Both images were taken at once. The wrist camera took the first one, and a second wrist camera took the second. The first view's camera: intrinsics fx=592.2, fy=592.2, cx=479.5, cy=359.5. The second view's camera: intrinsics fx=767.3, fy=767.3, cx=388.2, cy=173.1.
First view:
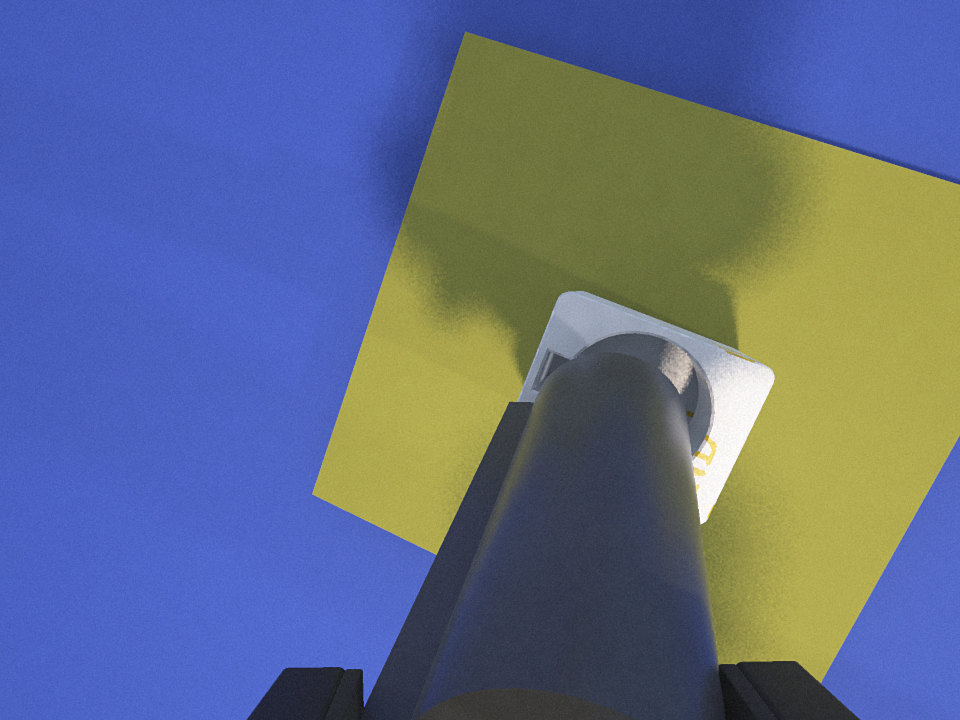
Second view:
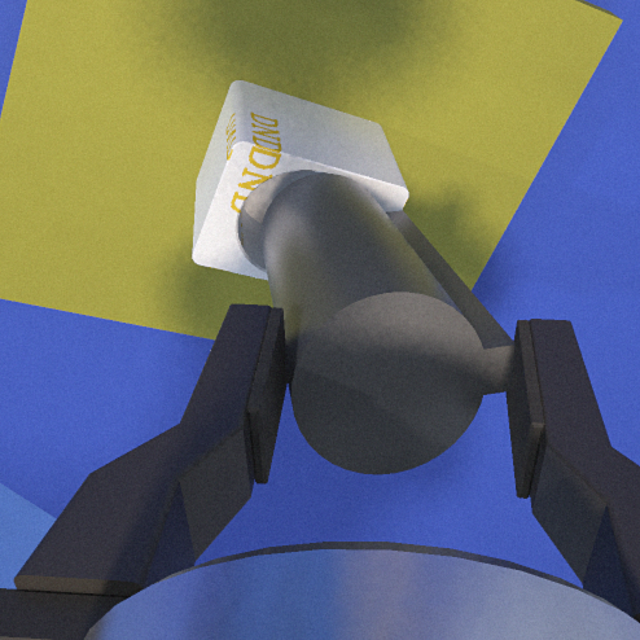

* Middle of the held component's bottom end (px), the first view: [607, 421]
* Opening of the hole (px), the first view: [632, 408]
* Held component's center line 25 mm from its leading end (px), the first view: [599, 485]
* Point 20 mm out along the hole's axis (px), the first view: [633, 428]
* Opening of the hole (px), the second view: [301, 226]
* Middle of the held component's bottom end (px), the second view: [323, 233]
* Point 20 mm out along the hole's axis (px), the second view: [308, 269]
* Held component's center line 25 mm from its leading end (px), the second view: [338, 266]
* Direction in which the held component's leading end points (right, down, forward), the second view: [-0.22, -0.23, 0.95]
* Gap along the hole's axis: 7.0 mm
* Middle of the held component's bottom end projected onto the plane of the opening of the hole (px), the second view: [320, 219]
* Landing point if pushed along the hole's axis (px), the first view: [608, 415]
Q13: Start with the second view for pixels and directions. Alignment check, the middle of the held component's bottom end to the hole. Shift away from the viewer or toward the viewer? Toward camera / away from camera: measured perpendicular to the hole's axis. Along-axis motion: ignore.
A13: Away
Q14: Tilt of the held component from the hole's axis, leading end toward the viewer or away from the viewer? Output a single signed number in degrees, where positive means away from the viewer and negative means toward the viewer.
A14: 15
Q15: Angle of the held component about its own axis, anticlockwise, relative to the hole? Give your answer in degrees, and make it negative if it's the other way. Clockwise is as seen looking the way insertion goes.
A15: 22
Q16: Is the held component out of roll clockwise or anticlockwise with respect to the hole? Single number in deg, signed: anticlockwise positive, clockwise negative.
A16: 22
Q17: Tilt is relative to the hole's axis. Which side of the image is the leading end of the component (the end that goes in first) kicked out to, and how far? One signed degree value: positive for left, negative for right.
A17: 4°
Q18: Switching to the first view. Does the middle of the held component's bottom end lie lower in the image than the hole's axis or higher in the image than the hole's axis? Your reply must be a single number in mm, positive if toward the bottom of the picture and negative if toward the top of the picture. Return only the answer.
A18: 1.9
